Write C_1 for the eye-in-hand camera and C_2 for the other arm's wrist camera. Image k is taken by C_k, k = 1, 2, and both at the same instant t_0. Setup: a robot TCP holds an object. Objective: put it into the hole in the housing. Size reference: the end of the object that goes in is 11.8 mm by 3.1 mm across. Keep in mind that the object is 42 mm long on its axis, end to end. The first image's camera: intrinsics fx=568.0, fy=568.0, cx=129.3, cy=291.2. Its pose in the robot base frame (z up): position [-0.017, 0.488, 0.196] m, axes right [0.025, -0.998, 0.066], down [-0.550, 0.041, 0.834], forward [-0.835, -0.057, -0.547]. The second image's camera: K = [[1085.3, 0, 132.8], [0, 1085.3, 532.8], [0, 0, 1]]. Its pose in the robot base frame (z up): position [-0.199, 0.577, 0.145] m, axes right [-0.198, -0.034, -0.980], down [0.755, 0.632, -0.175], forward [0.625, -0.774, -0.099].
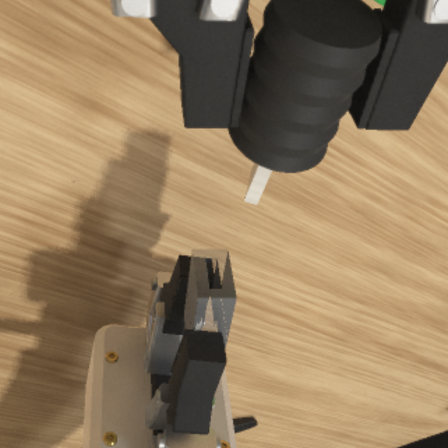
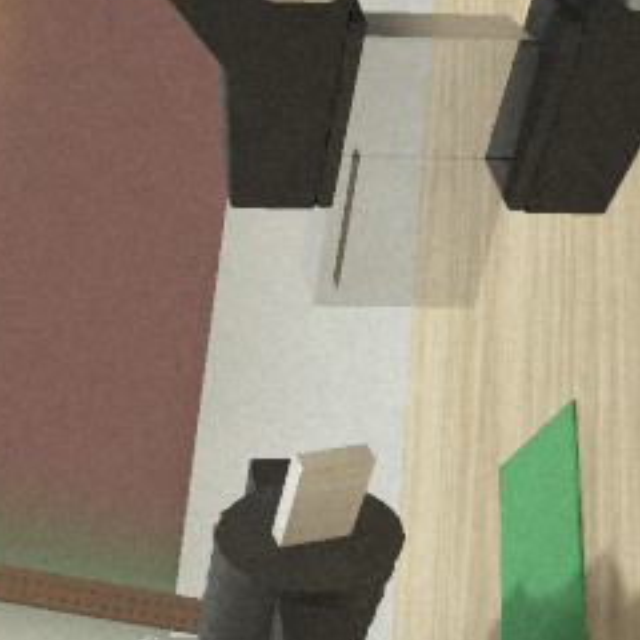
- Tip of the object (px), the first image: (253, 188)
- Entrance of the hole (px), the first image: (213, 272)
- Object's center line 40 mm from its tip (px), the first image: (323, 23)
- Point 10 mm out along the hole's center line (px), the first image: (218, 246)
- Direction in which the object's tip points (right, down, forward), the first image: [-0.16, 0.64, 0.76]
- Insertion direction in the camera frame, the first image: [-0.01, 0.68, 0.73]
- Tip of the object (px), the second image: (335, 455)
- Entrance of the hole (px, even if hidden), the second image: (384, 286)
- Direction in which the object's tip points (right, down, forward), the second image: [0.09, -0.67, -0.74]
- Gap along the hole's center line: 29 mm
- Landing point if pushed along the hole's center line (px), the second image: (370, 264)
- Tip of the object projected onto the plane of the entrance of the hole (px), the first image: (235, 274)
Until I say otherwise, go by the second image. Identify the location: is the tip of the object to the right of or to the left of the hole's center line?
Left
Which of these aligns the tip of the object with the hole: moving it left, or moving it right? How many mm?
Right, 2 mm
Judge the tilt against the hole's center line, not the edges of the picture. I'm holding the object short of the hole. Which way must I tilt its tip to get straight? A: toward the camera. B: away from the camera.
B
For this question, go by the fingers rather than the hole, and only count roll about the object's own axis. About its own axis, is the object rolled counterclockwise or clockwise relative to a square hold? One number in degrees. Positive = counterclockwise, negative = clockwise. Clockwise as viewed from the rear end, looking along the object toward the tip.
-16
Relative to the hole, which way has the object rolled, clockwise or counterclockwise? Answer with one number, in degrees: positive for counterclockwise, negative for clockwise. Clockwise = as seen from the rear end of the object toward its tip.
-16
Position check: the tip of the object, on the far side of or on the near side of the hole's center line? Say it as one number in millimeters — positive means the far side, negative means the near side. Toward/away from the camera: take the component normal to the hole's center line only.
+6
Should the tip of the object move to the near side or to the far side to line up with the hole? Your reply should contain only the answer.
Near side
